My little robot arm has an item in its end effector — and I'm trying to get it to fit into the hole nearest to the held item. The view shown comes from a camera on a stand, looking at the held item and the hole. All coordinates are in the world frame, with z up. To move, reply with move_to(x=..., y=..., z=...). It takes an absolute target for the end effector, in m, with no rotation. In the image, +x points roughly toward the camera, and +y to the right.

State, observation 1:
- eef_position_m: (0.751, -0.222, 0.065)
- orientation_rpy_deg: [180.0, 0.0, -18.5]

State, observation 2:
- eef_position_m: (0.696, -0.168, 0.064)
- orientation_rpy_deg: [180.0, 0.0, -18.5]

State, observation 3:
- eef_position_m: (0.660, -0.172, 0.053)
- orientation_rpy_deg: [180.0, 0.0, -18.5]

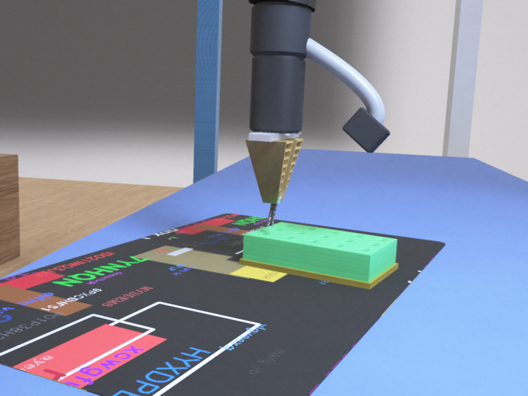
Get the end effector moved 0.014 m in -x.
move_to(x=0.646, y=-0.172, z=0.053)

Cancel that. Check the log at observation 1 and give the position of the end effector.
(0.751, -0.222, 0.065)

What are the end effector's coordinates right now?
(0.660, -0.172, 0.053)
